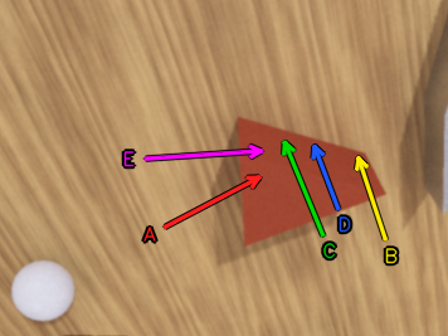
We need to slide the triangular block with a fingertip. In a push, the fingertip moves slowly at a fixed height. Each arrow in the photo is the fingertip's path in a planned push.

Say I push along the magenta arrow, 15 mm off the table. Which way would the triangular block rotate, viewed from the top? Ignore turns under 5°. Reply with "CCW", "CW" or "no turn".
CW
